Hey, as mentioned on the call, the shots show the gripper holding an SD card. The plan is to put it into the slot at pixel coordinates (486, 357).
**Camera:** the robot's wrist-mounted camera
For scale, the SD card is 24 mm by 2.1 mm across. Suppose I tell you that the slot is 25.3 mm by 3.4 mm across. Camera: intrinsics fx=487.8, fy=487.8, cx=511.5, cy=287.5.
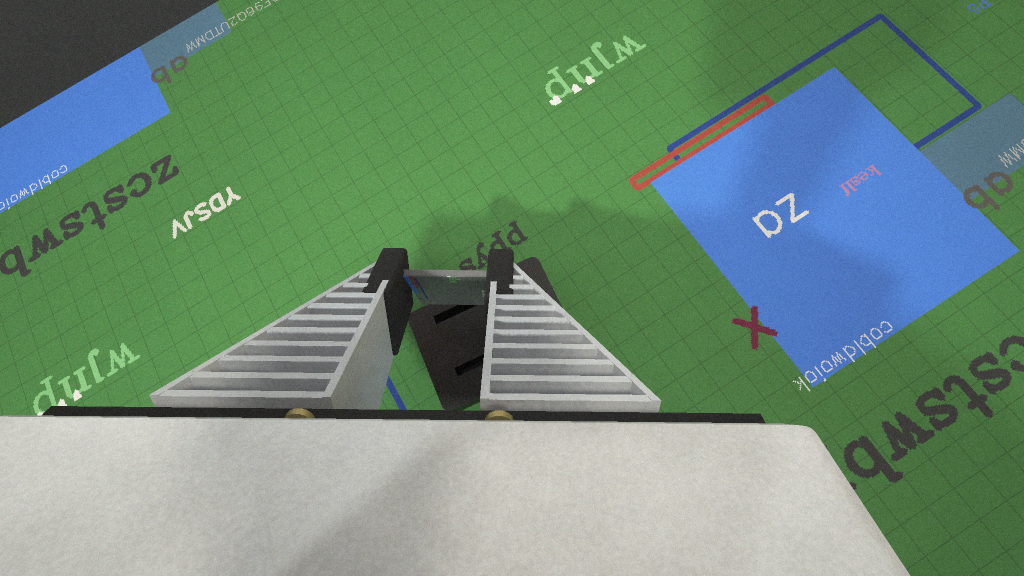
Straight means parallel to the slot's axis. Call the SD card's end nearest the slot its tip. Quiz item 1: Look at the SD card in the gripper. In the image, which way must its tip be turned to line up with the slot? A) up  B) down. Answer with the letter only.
A

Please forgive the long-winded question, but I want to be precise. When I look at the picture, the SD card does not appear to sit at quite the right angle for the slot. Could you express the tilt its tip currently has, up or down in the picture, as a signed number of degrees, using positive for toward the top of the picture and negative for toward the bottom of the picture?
-2.5°

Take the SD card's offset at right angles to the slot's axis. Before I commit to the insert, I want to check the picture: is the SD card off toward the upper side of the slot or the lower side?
It's off toward the upper side in the picture.

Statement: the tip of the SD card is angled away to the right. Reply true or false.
false

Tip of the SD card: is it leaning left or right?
Left.

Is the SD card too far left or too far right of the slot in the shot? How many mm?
Left, 7.6 mm

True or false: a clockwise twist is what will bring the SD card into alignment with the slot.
False
